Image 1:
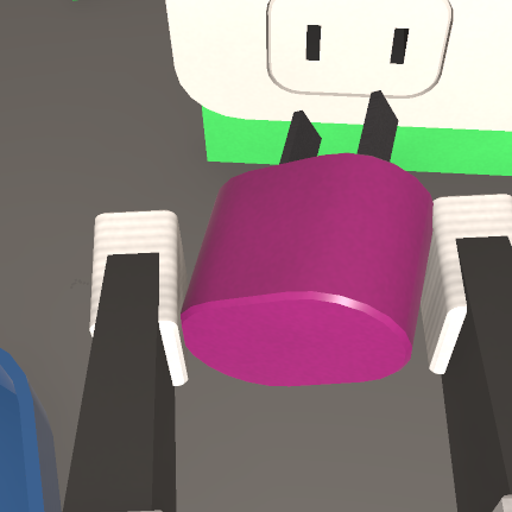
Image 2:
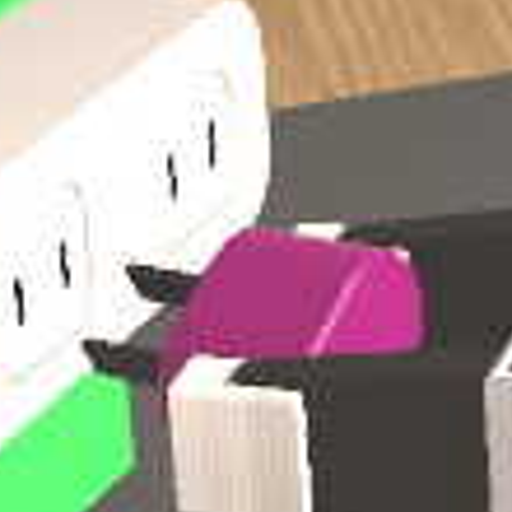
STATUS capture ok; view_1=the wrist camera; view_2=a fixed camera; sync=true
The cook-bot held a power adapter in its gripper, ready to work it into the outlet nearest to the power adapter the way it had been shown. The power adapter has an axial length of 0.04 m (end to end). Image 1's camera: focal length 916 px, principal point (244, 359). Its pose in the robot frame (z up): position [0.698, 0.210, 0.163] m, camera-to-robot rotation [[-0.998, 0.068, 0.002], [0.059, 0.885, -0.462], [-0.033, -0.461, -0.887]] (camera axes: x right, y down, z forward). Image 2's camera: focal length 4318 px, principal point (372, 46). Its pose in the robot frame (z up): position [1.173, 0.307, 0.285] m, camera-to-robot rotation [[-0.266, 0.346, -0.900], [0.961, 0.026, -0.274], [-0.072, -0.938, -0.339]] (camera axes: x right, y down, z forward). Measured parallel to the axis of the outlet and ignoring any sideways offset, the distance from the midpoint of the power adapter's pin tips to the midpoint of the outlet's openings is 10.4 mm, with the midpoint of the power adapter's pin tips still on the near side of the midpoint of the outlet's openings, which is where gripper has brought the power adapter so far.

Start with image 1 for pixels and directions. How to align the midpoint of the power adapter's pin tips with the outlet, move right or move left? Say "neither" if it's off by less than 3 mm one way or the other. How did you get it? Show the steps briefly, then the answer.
Tip at (345, 114), outlet at (356, 44)
Gap along the axis ≈ 10.4 mm
Pushed straight in, it lands at (348, 62)
Its miss has a component of 6.8 px left
Scale that way ≈ 6.7 px/mm
Offset = 6.8 / 6.7 = 1.0 mm
So: neither
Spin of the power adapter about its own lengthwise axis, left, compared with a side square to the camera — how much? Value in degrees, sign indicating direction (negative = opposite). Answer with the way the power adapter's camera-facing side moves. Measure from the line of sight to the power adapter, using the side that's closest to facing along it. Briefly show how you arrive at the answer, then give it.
Across its tip, its midline runs from (304, 124) to (390, 103)
Square to the camera, that would run from (298, 103) to (393, 125)
So it's rolled about 36° left
So: 36
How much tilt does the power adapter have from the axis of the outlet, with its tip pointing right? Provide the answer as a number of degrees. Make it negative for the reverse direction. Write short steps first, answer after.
Tip at (345, 114)
30 mm back along its center line: (304, 283)
If it were straight, that would be at (337, 288)
The difference has a component of 33.3 px left
At about 7.61 px/mm, that's 33.3 / 7.61 = 4.4 mm
Its rear end leans asin(4.4 / 30) = 8° that way, so its tip points right
So: 8
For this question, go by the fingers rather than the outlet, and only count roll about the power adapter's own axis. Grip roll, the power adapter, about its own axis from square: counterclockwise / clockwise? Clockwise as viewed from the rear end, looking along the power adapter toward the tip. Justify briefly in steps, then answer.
Across its tip, its midline runs from (304, 124) to (390, 103)
Square in the fingers, that would run from (298, 107) to (394, 122)
So it's rolled about 30° counterclockwise
So: counterclockwise
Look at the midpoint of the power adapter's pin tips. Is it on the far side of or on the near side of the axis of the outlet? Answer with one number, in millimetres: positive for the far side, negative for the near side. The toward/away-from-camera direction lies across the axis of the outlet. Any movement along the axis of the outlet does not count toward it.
3.4
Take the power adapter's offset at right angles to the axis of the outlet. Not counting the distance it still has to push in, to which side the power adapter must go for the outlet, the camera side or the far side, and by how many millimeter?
To the camera side, 3.4 mm.
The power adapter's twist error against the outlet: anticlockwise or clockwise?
The twist error is anticlockwise.
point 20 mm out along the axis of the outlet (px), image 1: (351, 150)
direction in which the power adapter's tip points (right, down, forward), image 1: [0.23, -0.86, 0.45]
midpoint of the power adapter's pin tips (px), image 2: (111, 317)
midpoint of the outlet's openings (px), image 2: (42, 283)
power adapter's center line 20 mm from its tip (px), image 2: (235, 341)
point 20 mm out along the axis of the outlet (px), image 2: (176, 298)
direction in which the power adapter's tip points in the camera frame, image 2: [-0.84, -0.12, 0.53]
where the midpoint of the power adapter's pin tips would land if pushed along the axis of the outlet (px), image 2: (41, 309)
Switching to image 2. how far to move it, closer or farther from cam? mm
closer, 0.7 mm
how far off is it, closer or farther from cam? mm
farther, 0.7 mm
